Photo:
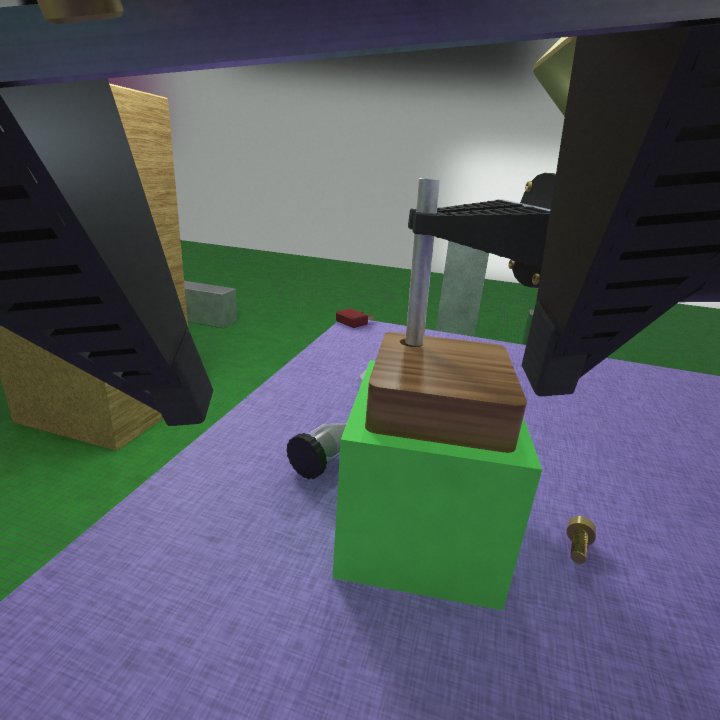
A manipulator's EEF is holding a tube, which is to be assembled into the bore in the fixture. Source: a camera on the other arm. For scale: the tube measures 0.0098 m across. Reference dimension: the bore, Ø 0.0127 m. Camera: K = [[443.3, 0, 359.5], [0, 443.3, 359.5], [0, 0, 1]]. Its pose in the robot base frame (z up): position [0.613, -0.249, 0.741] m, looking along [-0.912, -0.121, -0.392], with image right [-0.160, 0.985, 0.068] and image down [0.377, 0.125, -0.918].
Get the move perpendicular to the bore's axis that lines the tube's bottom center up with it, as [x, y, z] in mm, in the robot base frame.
[-4.6, -1.6, 0.0]
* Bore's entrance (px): (411, 342)
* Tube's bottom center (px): (414, 342)
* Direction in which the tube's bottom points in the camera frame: [-0.04, 0.92, 0.38]

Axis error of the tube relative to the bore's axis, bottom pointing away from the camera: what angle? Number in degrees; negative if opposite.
-0.6

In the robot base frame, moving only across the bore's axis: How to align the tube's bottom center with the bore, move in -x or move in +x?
-x

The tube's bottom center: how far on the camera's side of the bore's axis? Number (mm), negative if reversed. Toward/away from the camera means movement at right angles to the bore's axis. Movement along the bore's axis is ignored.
4.6

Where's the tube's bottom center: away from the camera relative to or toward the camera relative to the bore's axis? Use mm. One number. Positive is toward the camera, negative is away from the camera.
4.6
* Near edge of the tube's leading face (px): (414, 345)

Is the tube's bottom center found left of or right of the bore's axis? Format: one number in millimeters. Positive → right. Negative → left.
1.6
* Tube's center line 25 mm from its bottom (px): (418, 296)

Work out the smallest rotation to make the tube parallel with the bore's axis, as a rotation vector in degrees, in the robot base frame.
[-2, 1, 0]

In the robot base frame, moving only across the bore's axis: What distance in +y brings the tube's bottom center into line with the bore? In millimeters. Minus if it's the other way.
-1.6
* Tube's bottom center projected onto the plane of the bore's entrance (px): (413, 345)
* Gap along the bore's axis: 1.9 mm

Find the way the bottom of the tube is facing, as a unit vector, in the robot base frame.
[0.01, 0.03, -1.00]
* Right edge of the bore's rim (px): (422, 343)
